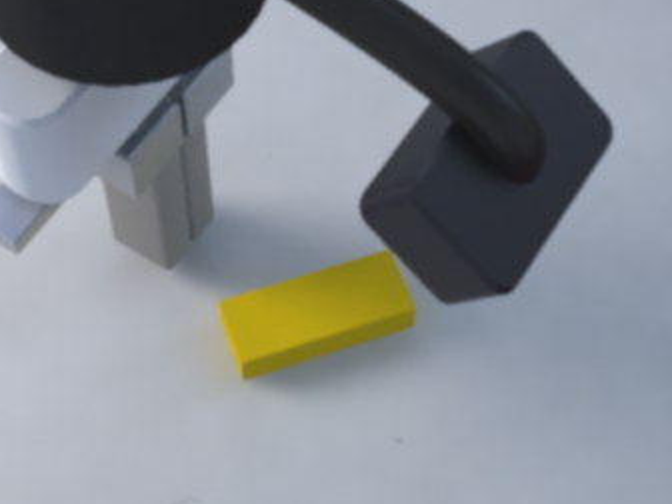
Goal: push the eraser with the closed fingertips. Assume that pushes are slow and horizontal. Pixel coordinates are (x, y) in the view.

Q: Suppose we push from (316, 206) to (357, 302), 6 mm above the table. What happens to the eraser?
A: It slides, and turns clockwise by about 45° (seen from above).
